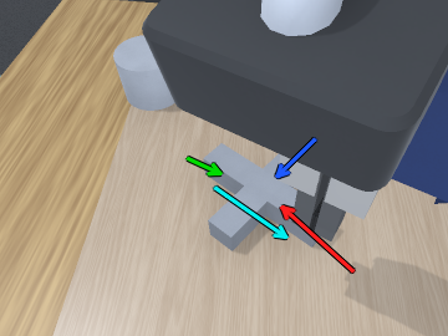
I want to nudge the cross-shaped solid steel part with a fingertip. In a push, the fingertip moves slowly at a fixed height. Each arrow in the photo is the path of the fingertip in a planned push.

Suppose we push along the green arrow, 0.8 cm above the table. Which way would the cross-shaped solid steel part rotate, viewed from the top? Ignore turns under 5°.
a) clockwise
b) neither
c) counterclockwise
b
